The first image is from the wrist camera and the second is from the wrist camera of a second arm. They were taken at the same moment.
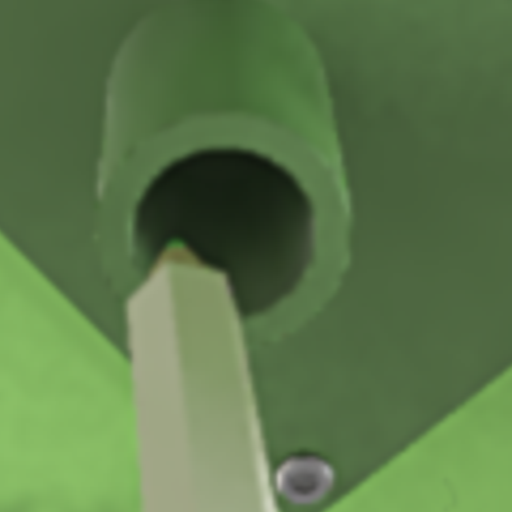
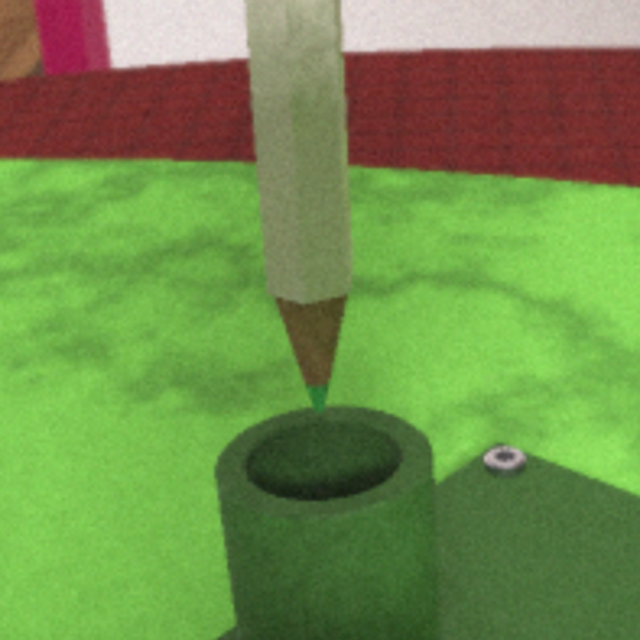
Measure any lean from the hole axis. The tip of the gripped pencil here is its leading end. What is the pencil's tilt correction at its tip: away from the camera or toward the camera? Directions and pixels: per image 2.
The tip needs 3° toward the camera.

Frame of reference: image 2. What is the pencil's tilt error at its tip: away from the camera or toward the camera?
The tip is off by 3° away from the camera.

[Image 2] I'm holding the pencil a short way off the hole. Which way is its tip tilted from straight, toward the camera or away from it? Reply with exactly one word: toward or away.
away

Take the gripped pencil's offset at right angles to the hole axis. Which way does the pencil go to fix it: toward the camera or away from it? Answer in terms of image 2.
Toward the camera, 4.4 mm.

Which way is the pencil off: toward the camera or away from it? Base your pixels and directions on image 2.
Away from the camera, 4.4 mm.

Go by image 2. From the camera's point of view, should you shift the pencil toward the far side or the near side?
The near side
